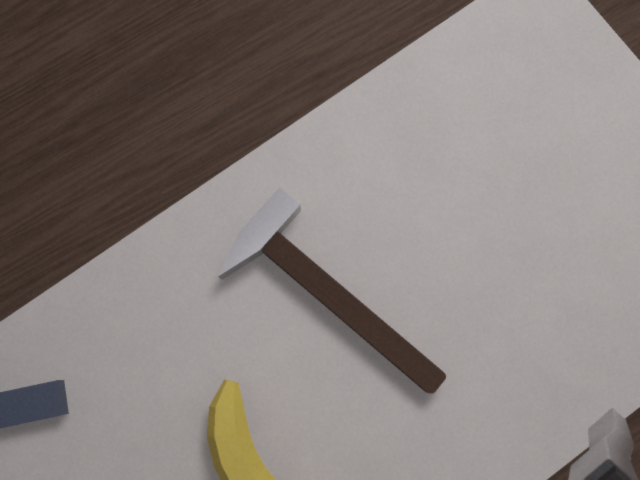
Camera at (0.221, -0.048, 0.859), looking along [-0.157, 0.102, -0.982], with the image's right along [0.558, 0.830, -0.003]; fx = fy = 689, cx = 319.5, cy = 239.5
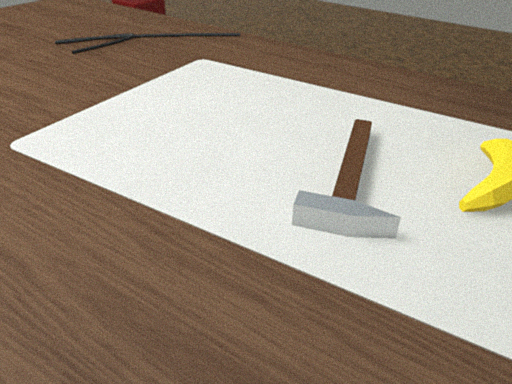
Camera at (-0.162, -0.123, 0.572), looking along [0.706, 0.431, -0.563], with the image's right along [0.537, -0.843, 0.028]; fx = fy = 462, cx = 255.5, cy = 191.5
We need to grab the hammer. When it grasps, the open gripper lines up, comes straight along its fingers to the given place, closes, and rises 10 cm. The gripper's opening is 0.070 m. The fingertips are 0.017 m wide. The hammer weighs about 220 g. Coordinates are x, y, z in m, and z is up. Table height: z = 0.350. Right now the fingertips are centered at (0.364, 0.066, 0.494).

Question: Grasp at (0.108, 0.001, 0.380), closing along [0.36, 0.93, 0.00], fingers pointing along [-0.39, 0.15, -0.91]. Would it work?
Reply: No
